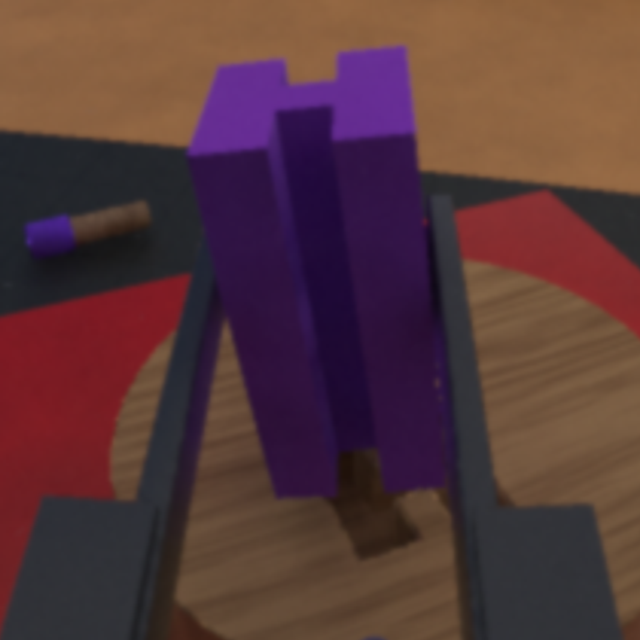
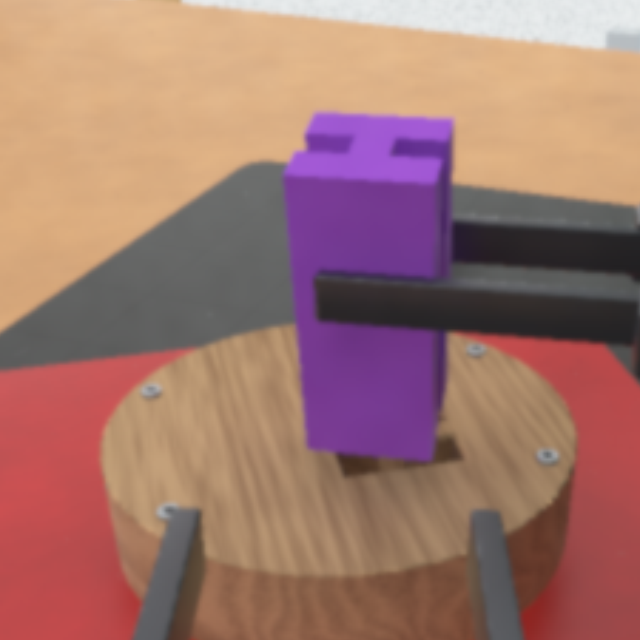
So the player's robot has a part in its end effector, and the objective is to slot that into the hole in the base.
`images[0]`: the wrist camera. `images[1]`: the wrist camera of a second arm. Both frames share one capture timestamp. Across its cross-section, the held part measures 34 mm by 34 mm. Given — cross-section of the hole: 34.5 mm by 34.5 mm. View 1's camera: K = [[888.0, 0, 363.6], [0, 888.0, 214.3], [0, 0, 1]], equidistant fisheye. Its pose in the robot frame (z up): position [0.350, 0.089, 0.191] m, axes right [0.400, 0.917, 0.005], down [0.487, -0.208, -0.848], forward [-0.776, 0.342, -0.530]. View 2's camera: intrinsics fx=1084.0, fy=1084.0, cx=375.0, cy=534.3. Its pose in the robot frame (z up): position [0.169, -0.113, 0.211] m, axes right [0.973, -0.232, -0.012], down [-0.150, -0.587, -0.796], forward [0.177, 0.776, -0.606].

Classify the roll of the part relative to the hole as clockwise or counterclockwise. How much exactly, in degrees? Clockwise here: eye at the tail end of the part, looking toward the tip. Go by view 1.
Clockwise, 23.5°
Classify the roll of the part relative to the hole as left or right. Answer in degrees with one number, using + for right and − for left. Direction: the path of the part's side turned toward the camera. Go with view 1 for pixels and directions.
-23.5
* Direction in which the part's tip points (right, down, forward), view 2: [0.02, 0.72, 0.69]
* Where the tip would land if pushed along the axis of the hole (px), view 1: (360, 468)
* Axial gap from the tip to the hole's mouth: 11 mm
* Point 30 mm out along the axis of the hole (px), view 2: (391, 342)
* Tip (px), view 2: (379, 416)
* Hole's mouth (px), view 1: (402, 475)
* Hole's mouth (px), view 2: (391, 434)
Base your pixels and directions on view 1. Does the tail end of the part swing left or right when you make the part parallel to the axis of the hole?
Right
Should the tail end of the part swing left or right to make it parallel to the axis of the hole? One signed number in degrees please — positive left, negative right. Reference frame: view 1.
-6.6
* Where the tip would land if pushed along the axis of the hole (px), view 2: (379, 451)
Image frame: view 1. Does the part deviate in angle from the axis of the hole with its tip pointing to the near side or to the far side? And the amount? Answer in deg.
Far side, 0.7°
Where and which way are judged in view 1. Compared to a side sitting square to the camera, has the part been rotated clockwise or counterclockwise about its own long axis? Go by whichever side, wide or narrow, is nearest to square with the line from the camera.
Clockwise
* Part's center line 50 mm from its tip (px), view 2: (374, 256)
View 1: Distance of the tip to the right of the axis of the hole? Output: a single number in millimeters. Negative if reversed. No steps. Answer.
-9
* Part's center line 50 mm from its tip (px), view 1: (328, 239)
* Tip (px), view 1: (360, 433)
